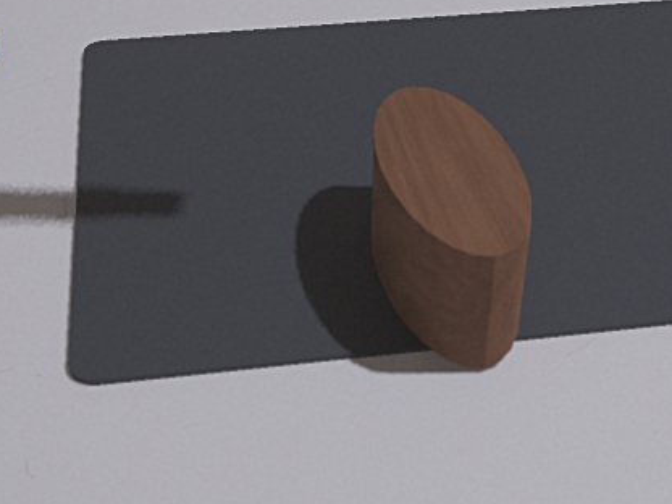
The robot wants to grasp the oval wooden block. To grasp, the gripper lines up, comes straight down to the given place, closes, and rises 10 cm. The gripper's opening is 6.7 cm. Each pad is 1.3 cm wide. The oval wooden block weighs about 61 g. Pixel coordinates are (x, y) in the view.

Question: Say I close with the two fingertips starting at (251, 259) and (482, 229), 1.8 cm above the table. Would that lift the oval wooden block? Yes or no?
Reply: No
